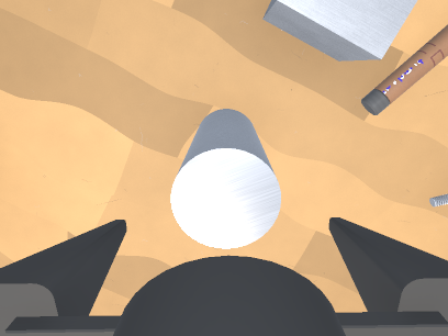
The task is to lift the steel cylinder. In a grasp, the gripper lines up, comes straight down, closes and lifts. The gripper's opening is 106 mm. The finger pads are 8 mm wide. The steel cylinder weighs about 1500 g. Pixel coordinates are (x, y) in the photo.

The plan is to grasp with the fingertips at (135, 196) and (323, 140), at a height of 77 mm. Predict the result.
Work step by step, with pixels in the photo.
Way in: clear.
The fingers overlap it by 37 mm from their tips.
Width at the pads: 46 mm
Once gripped, the pads press on it head-on.
Weight: about 1500 g
Center of mass: (226, 160), 2 mm horizontally from the middle of where it's gripped
The pads can hold that.
Answer: It's held firmly, and lifts cleanly.
